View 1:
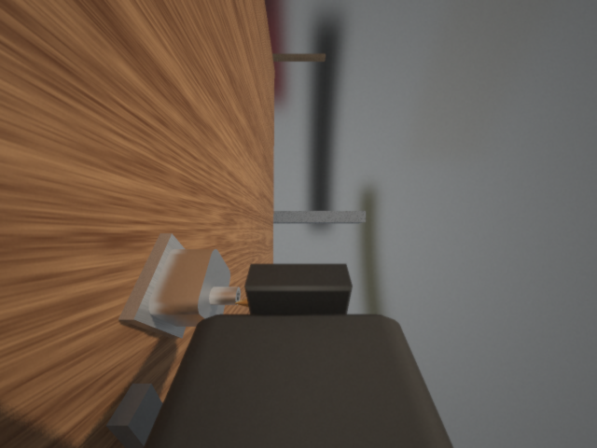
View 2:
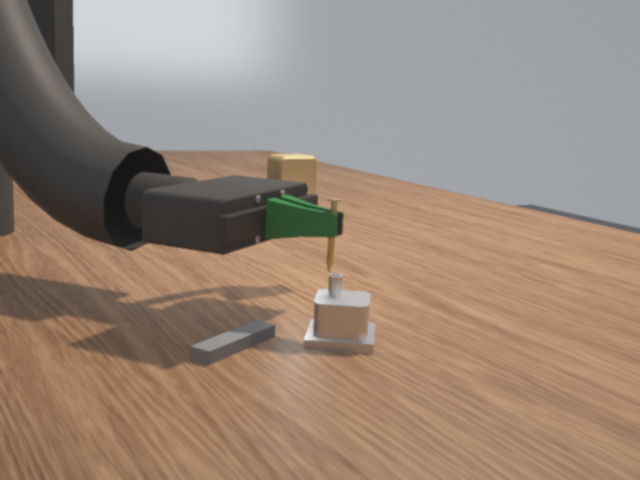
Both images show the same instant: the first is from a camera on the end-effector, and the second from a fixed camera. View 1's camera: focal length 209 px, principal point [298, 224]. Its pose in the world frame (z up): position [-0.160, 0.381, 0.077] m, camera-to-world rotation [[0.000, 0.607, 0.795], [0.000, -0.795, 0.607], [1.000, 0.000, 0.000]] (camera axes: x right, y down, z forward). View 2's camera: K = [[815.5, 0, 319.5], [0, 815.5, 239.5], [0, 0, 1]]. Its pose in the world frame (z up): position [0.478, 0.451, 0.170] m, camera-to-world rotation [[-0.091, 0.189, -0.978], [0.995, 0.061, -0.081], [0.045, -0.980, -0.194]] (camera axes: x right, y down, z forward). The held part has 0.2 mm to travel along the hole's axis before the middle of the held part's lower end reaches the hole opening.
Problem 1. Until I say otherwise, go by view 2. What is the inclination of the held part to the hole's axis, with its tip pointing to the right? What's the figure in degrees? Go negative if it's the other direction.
-2
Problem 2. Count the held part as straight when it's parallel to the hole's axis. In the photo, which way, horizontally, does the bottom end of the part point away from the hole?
Left
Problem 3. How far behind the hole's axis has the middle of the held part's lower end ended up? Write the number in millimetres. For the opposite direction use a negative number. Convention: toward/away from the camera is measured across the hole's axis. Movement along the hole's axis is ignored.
4
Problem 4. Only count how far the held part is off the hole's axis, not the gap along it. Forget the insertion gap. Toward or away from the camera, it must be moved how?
Toward the camera
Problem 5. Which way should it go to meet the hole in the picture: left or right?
Right
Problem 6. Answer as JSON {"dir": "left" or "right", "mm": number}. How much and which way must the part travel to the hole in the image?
{"dir": "right", "mm": 5}
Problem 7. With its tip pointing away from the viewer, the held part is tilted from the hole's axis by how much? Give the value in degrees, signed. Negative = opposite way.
-4
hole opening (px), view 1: [238, 296]
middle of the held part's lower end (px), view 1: [235, 303]
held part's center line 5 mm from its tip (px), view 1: [244, 302]
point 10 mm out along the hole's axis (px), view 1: [256, 296]
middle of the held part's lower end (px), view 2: [328, 273]
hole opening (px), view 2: [335, 275]
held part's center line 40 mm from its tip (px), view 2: [333, 213]
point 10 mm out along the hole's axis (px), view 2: [336, 260]
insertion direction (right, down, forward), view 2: [-0.04, 0.98, 0.19]
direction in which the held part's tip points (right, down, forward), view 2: [-0.08, 0.99, 0.13]
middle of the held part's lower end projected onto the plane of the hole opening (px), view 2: [328, 273]
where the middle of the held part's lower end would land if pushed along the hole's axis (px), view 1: [234, 303]
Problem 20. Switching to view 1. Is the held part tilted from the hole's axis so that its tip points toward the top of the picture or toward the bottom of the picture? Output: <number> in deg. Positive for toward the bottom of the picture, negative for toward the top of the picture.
3
